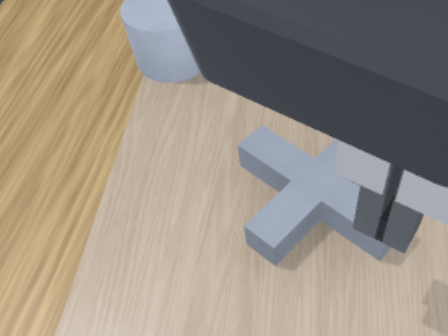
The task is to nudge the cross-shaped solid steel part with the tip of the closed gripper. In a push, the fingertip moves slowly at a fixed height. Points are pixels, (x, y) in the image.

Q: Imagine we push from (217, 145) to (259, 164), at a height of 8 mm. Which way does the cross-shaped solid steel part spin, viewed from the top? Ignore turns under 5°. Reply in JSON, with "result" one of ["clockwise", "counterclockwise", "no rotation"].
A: {"result": "no rotation"}

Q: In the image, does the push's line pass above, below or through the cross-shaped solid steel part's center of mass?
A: Through it

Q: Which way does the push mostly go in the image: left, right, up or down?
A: right
